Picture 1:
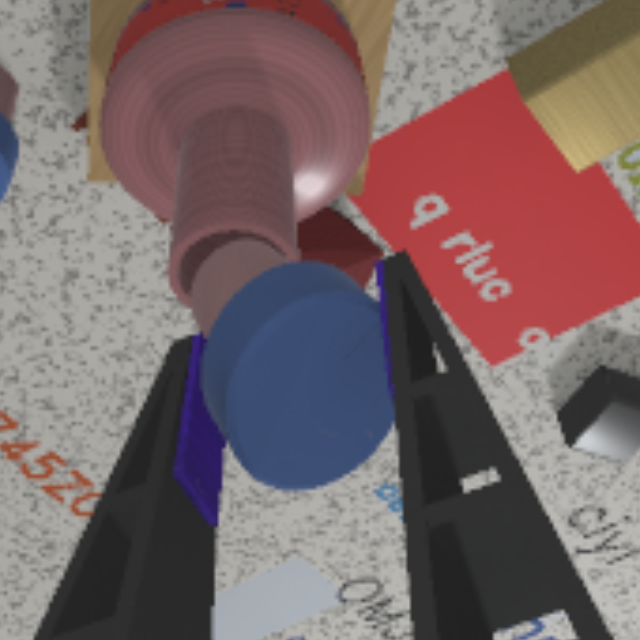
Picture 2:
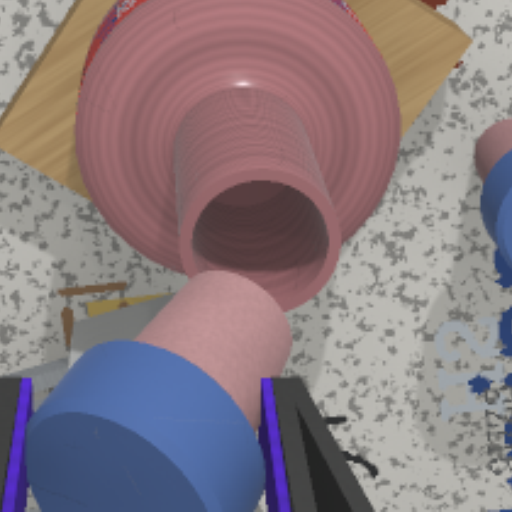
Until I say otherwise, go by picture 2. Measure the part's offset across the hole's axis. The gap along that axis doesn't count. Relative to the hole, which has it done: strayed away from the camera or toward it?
away
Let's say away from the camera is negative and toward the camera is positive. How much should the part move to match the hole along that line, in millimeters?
+5.0 mm
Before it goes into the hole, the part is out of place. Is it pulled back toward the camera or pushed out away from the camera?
Pushed out
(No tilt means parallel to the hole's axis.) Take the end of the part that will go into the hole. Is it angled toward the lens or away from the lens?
Toward the lens
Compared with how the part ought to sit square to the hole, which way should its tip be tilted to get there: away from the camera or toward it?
Away from the camera
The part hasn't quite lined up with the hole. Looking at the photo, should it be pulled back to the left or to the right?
It should be pulled back to the right.
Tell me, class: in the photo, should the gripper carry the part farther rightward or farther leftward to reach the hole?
It should carry it farther rightward.
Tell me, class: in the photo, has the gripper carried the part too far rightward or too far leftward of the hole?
It has carried it too far leftward.
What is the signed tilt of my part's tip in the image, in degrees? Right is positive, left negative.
29°
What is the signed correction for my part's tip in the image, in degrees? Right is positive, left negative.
-29°
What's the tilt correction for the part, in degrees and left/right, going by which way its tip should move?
29° left
